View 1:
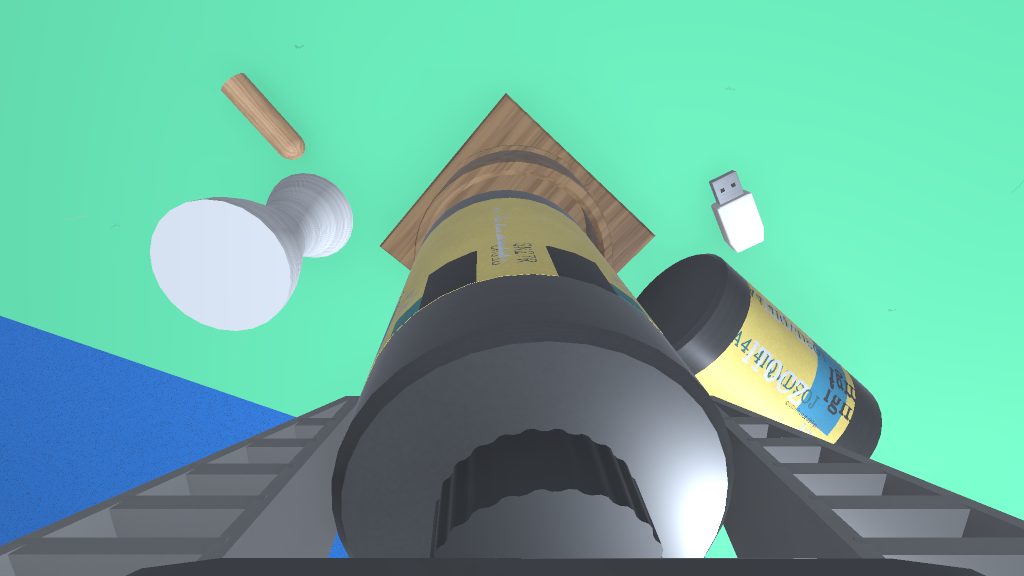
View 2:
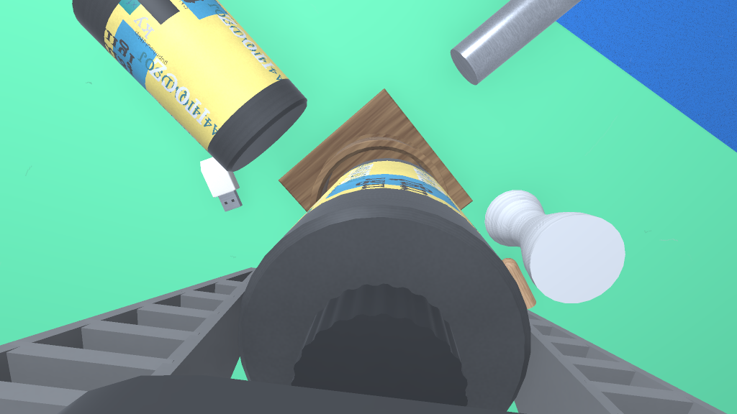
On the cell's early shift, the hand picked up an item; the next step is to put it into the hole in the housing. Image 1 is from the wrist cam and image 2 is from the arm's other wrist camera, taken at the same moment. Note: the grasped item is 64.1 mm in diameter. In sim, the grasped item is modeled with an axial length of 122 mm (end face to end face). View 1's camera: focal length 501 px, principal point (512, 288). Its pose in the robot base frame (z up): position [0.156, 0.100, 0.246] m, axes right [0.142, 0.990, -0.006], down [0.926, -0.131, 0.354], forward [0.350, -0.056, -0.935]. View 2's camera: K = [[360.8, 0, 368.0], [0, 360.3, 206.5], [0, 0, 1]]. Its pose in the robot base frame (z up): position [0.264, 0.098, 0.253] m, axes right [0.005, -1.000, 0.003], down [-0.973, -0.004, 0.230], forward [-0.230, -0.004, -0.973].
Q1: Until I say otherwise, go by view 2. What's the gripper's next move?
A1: Tilt the item's back end 4° right, pivoting on its leading end. Move the item 2.8 mm left. Then guide it straight in.
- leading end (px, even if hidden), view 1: (505, 278)
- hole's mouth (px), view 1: (513, 262)
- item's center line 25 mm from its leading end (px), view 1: (509, 305)
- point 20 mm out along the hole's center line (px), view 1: (513, 279)
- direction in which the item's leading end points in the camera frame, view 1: [-0.06, -0.35, 0.93]
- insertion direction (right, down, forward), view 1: [0.01, -0.35, 0.94]
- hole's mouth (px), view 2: (379, 210)
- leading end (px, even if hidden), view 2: (386, 220)
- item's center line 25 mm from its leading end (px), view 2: (385, 235)
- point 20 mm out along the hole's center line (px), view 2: (381, 220)
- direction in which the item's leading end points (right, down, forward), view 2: [0.06, -0.22, 0.97]
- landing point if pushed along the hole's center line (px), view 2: (384, 211)
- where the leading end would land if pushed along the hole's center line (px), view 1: (506, 262)

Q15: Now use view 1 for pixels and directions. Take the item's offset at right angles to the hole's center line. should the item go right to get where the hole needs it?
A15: yes

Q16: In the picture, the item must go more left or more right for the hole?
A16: More right
